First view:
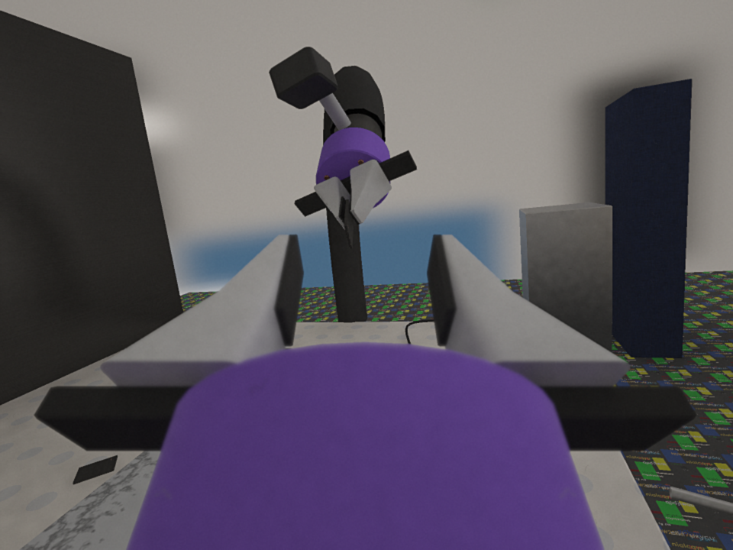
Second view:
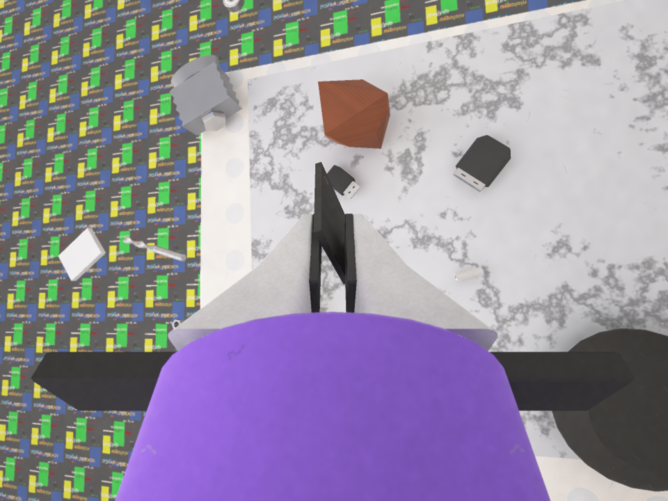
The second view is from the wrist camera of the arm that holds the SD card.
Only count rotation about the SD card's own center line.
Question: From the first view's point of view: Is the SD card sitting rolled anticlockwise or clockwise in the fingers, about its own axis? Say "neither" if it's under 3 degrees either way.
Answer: clockwise
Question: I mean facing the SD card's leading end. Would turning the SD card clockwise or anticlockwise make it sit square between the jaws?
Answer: anticlockwise
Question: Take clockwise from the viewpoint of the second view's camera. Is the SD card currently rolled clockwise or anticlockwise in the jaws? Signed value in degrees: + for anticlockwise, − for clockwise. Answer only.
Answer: 20.0
